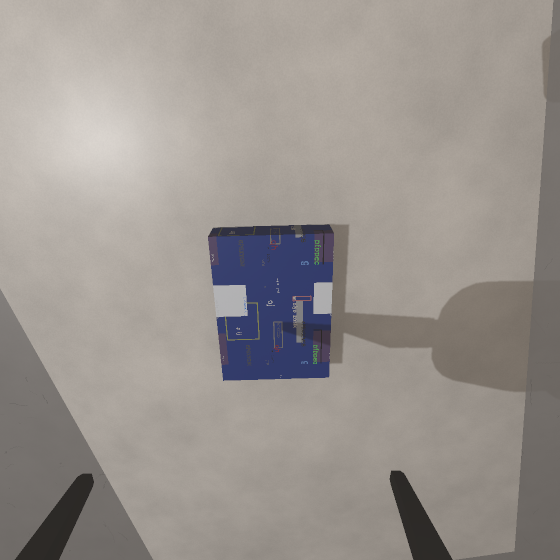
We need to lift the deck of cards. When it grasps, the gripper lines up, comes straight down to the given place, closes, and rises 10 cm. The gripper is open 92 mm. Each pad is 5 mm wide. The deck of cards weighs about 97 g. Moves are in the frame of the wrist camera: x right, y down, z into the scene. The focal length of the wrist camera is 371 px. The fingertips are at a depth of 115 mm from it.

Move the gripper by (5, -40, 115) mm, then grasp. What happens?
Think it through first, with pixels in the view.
Open fingertips: (194, 313) and (343, 312)
Their height above the table: 7 mm
Way in: clear.
The fingers overlap it by 12 mm from their tips.
Width at the pads: 66 mm
Once gripped, the pads press on it head-on.
Weight: about 97 g
Center of mass: (273, 305), 6 mm horizontally from the middle of where it's gripped
The pads can hold that.
Answer: It's held firmly, and lifts cleanly.

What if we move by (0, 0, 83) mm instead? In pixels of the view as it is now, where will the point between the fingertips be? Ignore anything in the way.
(258, 394)

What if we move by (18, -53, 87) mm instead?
(292, 293)

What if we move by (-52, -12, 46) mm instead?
(133, 393)

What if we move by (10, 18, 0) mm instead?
(275, 535)

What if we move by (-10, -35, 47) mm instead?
(229, 339)

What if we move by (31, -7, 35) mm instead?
(327, 414)

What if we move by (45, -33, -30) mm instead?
(426, 401)

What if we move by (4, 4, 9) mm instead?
(257, 472)
